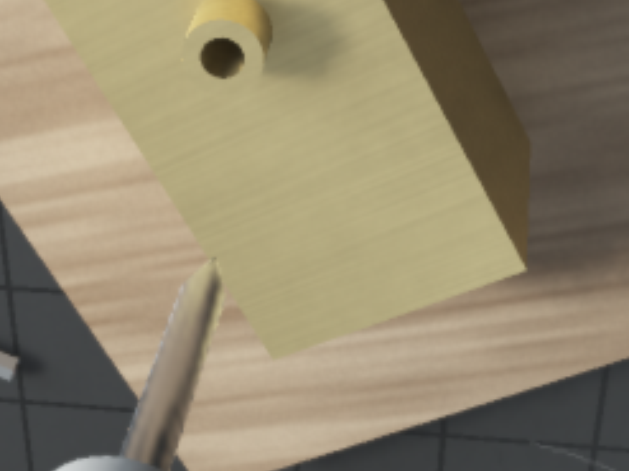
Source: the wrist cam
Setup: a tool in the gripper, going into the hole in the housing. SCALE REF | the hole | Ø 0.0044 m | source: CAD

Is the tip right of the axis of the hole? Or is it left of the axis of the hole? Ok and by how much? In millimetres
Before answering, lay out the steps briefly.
Tip at (214, 260), hole at (222, 58)
Gap along the axis ≈ 33.8 mm
Pushed straight in, it lands at (268, 73)
Its miss has a component of 49.0 px right
Scale that way ≈ 10.11 px/mm
Offset = 49.0 / 10.11 = 4.8 mm
=> Right, 4.8 mm
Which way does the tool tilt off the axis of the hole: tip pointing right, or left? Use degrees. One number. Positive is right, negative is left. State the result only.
2
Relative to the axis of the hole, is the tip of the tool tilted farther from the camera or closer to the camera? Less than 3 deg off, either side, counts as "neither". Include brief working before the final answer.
If it were straight, the tool would be seen about 34° from end-on
It's seen about 33° from end-on
Its rear end leans 34 - 33 = 1° closer to the camera, so its tip points farther from the camera
=> neither
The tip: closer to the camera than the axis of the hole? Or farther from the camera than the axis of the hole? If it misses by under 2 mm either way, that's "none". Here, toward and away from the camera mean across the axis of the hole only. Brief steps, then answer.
Tip at (214, 260), hole at (222, 58)
Gap along the axis ≈ 33.8 mm
Pushed straight in, it lands at (268, 73)
Its miss has a component of 0.8 px farther from the camera
Scale that way ≈ 9.15 px/mm
Offset = 0.8 / 9.15 = 0.1 mm
=> none
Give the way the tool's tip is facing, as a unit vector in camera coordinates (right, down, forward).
[0.25, -0.58, 0.77]
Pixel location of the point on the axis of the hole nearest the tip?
(159, 242)
